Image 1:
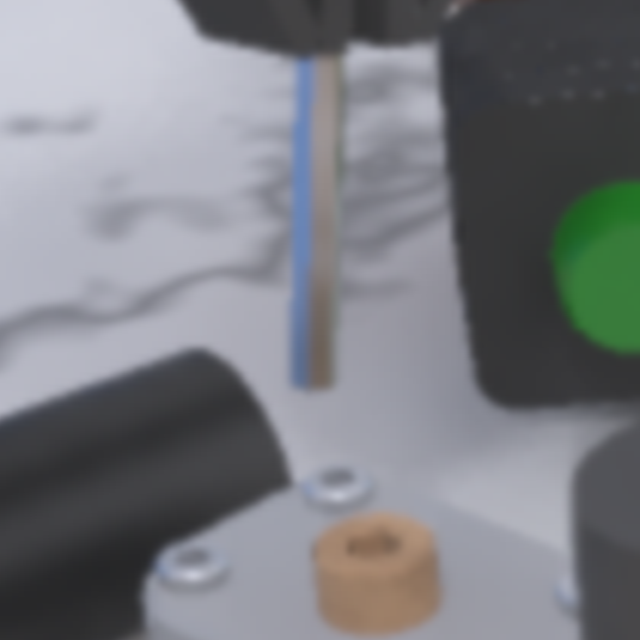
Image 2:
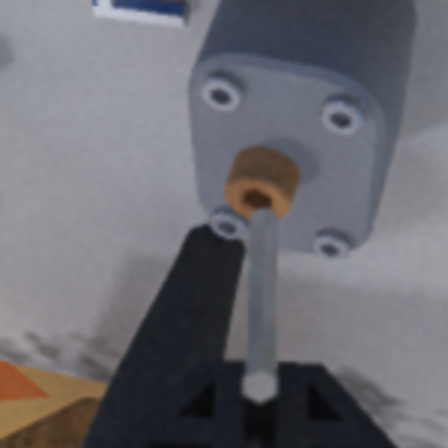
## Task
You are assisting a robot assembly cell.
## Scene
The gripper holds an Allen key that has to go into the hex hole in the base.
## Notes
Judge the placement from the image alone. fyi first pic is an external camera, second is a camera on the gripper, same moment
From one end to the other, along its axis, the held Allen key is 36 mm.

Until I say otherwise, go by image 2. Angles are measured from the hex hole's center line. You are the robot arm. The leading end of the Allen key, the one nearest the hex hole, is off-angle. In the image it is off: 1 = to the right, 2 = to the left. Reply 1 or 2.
2

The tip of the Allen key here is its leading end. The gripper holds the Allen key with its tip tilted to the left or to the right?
The tip is tilted to the left.

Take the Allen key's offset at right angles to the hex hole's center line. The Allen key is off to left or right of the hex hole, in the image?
Right

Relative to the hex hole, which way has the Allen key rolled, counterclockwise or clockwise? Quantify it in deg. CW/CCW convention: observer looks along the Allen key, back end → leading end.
Can't tell exactly from this view: somewhere between 27.0° clockwise and 14.0° counterclockwise. A closer look or another angle would help.

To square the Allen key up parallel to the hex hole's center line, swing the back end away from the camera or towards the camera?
away

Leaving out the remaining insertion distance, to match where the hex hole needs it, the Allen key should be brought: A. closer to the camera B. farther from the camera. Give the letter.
B
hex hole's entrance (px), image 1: [373, 541]
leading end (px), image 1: [314, 387]
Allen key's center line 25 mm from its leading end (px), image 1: [320, 64]
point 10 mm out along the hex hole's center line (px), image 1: [361, 425]
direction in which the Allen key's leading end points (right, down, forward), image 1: [-0.05, 0.95, 0.30]
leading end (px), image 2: [264, 217]
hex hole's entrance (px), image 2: [256, 201]
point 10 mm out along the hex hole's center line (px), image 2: [236, 259]
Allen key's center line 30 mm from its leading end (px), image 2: [260, 416]
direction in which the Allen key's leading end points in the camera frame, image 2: [0.04, -0.84, 0.54]
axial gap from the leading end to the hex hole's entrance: 9 mm
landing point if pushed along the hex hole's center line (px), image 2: [282, 163]
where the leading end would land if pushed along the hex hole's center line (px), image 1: [325, 488]

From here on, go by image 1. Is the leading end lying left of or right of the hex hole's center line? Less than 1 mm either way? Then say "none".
left

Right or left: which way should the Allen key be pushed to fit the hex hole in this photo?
It should be pushed to the right.
